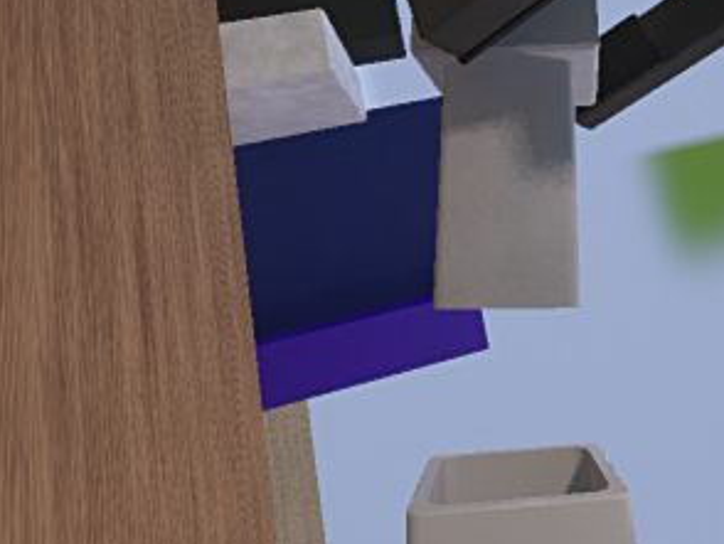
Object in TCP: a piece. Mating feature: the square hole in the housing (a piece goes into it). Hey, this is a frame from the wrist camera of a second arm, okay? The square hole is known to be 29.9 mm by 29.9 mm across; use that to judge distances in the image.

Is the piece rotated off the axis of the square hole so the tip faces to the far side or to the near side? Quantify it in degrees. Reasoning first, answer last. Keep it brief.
Tip at (513, 306)
50 mm back along its center line: (514, 79)
If it were straight, that would be at (503, 80)
The difference has a component of 0.7 px to the near side
At about 1.51 px/mm, that's 0.7 / 1.51 = 0.5 mm
Its tail end leans asin(0.5 / 50) = 1° that way, so its tip points to the far side
=> Far side, 1°
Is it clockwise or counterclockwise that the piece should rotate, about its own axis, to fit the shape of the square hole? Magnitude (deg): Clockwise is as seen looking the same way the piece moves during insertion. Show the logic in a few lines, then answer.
Across its tip, its midline runs from (447, 307) to (581, 306)
Matched to the square hole, that would run from (445, 307) to (580, 306)
So it's rolled about 8° clockwise
=> Counterclockwise, 8°
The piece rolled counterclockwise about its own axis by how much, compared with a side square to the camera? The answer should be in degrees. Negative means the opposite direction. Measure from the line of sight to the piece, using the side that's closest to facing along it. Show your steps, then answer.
Across its tip, its midline runs from (447, 307) to (581, 306)
Square to the camera, that would run from (445, 307) to (580, 306)
So it's rolled about 7° clockwise
=> -7
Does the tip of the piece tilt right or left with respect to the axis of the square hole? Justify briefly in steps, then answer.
Tip at (513, 306)
50 mm back along its center line: (514, 79)
If it were straight, that would be at (503, 80)
The difference has a component of 10.7 px right
At about 4.25 px/mm, that's 10.7 / 4.25 = 2.5 mm
Its tail end leans asin(2.5 / 50) = 3° that way, so its tip points left
=> Left
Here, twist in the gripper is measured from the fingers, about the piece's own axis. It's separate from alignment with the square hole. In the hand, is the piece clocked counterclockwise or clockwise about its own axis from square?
Counterclockwise
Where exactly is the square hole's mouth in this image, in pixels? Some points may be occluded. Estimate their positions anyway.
(517, 472)
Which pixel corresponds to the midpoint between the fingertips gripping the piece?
(510, 70)
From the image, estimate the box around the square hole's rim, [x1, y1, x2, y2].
[424, 446, 613, 506]
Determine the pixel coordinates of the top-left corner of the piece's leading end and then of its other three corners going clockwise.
(430, 308), (460, 305), (581, 304), (580, 308)
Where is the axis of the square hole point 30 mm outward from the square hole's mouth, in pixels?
(509, 297)
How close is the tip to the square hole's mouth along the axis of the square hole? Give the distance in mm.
28.1 mm
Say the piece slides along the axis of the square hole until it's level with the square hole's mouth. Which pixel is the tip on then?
(520, 465)
